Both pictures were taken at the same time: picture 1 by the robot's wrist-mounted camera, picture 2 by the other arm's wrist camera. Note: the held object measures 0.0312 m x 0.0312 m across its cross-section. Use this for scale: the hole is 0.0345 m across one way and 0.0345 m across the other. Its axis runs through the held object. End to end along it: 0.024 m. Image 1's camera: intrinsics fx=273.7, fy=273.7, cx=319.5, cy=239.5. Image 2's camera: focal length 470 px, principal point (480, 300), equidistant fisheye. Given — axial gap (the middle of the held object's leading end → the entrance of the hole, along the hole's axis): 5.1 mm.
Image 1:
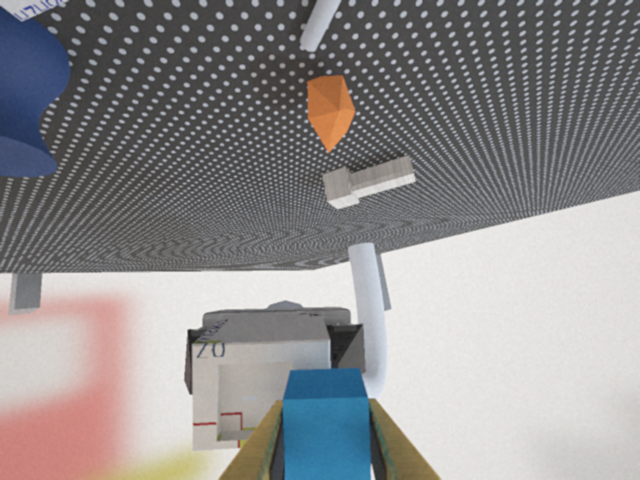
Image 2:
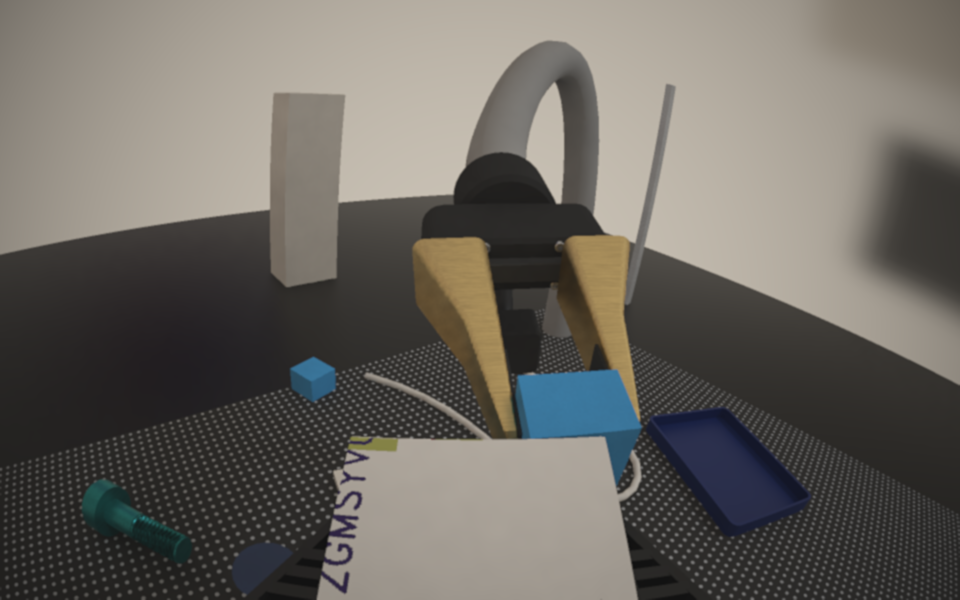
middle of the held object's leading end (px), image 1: (326, 403)
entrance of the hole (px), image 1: (255, 401)
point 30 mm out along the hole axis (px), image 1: (241, 450)
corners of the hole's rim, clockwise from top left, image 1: (216, 364), (292, 361), (293, 436), (216, 441)
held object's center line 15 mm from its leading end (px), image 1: (326, 426)
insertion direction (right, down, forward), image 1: [-0.08, 0.02, 1.00]
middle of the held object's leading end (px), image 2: (577, 467)
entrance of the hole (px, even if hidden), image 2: (465, 484)
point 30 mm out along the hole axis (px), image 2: (467, 404)
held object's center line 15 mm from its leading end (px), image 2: (567, 427)
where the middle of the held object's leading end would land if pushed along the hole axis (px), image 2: (580, 481)
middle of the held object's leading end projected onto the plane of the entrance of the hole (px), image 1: (324, 397)

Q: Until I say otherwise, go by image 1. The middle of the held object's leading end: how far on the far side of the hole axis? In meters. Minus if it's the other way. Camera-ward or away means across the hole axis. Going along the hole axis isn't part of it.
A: -0.0020

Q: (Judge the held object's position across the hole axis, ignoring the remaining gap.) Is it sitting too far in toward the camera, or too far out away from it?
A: Too far in toward the camera

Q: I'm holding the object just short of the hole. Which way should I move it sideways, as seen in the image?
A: Left.

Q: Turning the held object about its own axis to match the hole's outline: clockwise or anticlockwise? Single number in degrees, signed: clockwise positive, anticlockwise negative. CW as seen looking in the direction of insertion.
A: 1

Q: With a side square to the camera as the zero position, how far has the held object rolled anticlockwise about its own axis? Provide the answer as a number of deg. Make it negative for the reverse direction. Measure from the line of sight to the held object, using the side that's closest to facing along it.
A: 1

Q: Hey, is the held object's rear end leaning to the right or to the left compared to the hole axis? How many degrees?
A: 5° left

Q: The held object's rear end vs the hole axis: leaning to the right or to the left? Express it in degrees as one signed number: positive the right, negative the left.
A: -5

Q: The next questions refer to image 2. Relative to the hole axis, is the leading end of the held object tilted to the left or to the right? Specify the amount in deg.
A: 5° right
